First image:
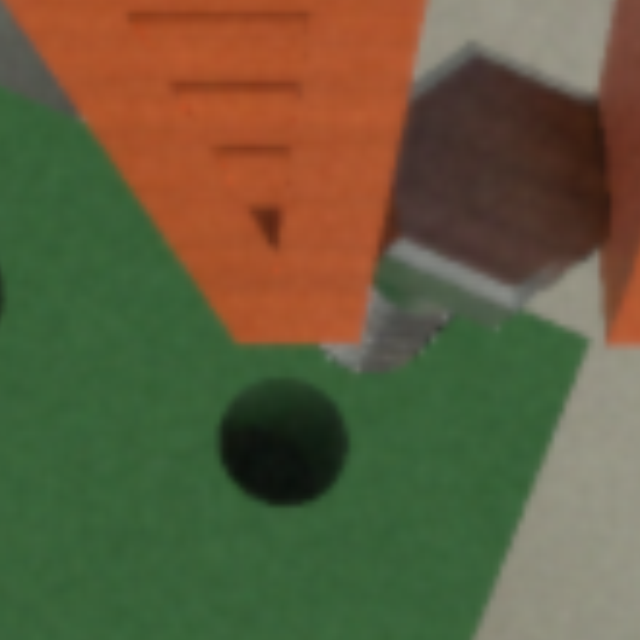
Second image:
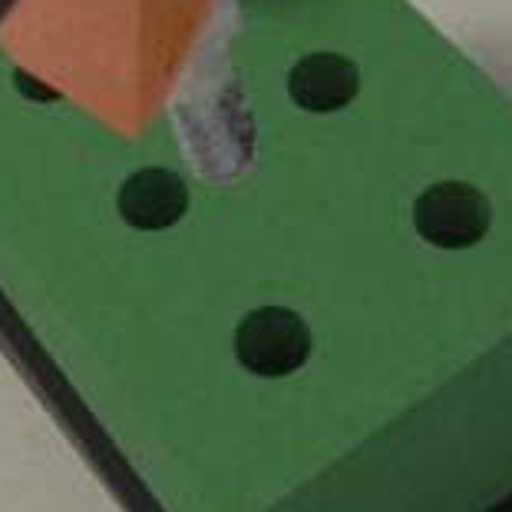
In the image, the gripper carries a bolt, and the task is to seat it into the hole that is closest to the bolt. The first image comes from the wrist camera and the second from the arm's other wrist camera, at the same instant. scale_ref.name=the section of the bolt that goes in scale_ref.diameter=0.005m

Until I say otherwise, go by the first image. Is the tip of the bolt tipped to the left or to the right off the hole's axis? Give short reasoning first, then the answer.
Tip at (368, 311)
20 mm back along its center line: (492, 174)
If it were straight, that would be at (456, 173)
The difference has a component of 36.4 px to the right
At about 30.94 px/mm, that's 36.4 / 30.94 = 1.2 mm
Its tail end leans asin(1.2 / 20) = 3° that way, so its tip points to the left
Answer: Left
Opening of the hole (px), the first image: (283, 441)
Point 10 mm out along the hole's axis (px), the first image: (311, 397)
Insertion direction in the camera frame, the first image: [-0.06, 0.27, 0.96]
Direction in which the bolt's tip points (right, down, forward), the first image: [-0.12, 0.27, 0.96]
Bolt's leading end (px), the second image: (221, 150)
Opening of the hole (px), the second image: (272, 341)
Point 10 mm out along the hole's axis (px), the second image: (255, 275)
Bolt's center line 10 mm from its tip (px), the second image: (193, 70)
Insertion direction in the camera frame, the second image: [0.25, 0.60, 0.75]
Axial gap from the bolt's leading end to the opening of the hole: 26.7 mm
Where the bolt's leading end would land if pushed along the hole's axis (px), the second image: (272, 340)
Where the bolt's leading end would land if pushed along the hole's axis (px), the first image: (283, 443)
